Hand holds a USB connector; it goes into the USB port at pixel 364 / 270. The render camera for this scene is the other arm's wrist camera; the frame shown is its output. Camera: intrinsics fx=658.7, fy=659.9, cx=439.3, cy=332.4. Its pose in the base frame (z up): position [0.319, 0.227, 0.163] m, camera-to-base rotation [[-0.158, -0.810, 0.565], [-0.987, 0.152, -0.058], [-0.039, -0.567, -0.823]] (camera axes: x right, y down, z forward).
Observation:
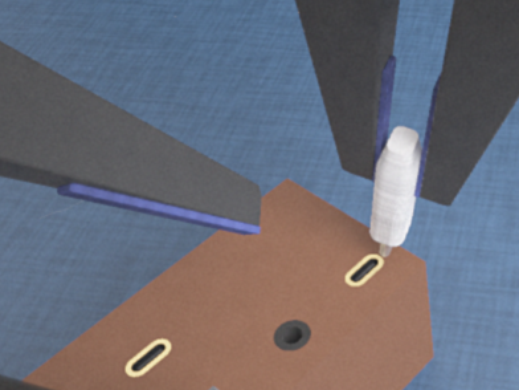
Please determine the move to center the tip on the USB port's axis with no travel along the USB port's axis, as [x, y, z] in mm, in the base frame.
[-5.6, 6.7, 0.0]
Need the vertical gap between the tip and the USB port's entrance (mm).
2 mm
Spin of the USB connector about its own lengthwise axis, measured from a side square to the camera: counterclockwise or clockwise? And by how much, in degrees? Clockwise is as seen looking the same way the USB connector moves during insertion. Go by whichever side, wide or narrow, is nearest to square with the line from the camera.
clockwise, 12°
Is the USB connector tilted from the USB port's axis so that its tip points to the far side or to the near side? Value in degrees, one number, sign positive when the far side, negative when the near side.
11
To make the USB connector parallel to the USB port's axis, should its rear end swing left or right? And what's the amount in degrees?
left, 9°
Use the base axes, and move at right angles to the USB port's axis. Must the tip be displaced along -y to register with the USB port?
no
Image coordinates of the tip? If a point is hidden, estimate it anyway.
[388, 243]
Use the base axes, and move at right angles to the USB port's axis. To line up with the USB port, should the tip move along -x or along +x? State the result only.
-x
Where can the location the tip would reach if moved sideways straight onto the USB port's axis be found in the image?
[363, 264]
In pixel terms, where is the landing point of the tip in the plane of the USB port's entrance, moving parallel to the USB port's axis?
[389, 248]
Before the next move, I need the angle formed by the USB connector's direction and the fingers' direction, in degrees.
0°
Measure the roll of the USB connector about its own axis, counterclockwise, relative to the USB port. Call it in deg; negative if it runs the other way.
23
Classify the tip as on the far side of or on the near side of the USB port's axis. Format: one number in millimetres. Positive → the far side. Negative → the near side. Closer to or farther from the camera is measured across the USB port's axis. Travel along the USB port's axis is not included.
5
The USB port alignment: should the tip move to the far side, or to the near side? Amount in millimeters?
near side, 5 mm
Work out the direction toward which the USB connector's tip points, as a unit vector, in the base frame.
[0.19, 0.16, -0.97]
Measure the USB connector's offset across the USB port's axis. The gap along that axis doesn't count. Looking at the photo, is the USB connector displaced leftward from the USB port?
No
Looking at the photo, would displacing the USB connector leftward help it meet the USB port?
Yes
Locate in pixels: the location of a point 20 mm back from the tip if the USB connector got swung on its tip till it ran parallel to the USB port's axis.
[379, 180]
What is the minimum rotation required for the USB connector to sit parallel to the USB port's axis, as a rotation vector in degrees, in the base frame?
[-9, 11, 0]
